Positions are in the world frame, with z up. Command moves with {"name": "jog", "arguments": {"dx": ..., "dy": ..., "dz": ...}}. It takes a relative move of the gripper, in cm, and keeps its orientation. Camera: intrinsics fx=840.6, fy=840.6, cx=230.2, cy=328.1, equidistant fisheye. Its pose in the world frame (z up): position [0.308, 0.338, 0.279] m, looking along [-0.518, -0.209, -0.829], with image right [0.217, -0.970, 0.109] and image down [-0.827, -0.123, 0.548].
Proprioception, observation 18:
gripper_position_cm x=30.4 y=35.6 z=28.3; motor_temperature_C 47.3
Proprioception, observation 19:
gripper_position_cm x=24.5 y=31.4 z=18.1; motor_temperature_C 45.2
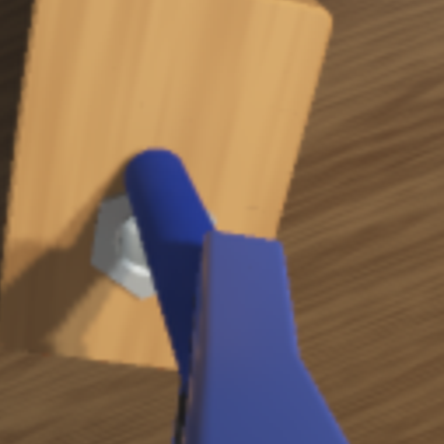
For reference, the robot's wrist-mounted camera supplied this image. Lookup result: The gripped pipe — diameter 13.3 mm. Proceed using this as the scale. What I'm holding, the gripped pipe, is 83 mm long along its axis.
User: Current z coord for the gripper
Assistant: 18.1 cm
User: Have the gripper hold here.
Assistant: {"name": "jog", "arguments": {"dx": 0.0, "dy": 0.0, "dz": 0.0}}
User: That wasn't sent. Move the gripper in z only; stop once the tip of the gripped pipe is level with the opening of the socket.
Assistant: {"name": "jog", "arguments": {"dx": 0.0, "dy": 0.0, "dz": -0.1}}
